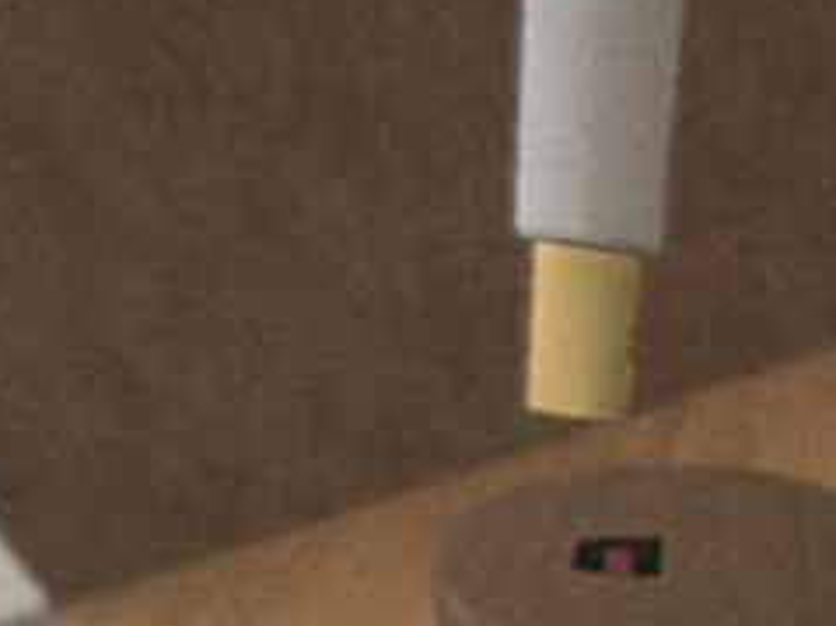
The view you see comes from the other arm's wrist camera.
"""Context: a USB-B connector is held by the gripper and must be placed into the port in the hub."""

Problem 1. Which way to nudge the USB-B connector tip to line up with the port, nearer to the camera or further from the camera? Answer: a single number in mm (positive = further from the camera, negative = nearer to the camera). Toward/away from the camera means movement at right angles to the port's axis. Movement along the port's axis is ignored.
0

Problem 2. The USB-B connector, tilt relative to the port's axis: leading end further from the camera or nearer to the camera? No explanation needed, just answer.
nearer

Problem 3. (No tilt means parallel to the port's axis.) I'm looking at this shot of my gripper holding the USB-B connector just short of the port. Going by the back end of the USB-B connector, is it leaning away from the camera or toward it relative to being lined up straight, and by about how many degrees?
Away from the camera, 9°

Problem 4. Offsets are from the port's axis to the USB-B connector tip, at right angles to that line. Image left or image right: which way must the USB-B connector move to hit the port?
Image right

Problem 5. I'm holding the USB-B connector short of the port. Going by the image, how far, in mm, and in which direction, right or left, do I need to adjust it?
3 mm, right

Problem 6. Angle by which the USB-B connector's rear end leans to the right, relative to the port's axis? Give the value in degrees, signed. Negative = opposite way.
7

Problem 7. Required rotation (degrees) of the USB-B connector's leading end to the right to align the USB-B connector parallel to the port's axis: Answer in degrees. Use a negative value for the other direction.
7

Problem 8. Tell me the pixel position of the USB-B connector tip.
(579, 413)

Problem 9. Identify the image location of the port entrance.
(617, 555)

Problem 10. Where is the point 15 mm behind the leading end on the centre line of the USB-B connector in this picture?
(593, 200)

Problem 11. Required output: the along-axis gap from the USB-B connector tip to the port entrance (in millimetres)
12

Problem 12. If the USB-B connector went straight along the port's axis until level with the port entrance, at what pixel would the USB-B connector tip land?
(588, 557)

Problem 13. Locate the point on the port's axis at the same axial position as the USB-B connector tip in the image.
(611, 411)
